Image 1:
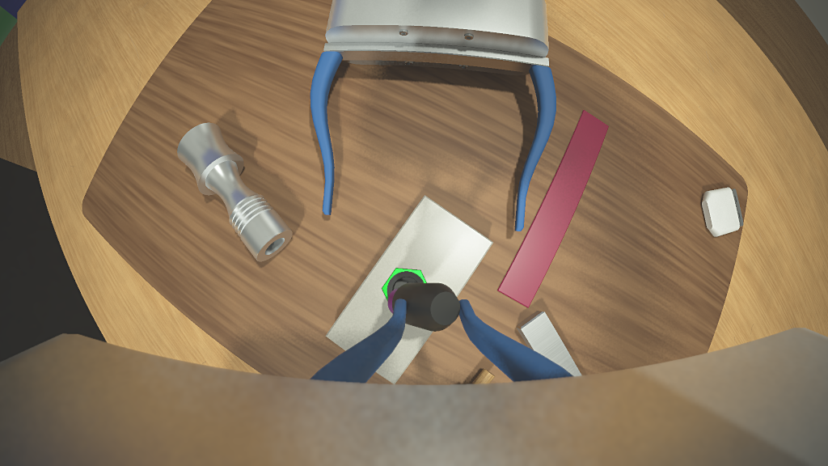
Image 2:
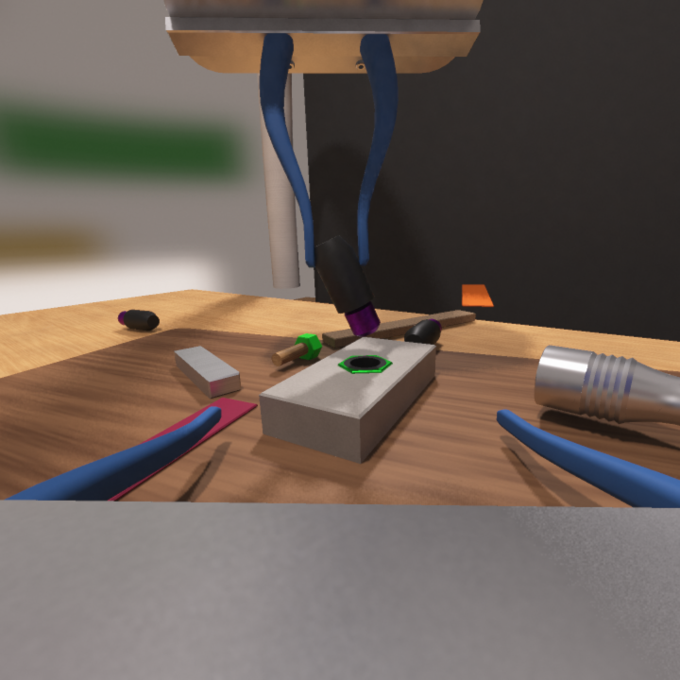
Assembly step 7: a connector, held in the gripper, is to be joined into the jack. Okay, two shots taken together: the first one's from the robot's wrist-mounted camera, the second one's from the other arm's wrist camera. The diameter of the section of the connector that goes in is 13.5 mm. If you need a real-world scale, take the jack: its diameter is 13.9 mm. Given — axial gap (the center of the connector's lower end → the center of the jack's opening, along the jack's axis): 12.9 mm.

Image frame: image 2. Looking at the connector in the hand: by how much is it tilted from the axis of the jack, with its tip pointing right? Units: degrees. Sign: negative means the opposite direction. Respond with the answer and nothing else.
23
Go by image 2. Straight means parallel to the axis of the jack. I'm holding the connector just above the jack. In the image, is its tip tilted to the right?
Yes
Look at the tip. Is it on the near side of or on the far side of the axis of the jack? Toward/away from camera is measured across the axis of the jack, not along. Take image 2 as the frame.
Far side
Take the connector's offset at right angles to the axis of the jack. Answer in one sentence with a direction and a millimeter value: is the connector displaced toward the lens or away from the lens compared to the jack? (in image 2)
It is displaced 5.2 mm away from the lens.
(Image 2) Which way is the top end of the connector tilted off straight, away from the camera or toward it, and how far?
Toward the camera, 3 degrees
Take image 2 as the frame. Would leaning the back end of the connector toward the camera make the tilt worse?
Yes
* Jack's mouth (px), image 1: [406, 290]
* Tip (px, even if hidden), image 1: [400, 301]
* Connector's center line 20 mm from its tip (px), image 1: [417, 304]
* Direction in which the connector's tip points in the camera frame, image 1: [-0.39, 0.12, 0.91]
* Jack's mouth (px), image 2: [365, 362]
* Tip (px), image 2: [368, 331]
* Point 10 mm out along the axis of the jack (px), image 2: [364, 341]
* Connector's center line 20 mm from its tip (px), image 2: [350, 292]
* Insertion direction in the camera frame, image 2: [0.04, 0.96, 0.27]
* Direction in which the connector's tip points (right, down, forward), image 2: [0.42, 0.86, 0.27]
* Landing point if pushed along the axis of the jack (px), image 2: [369, 358]
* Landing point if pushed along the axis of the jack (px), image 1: [401, 300]
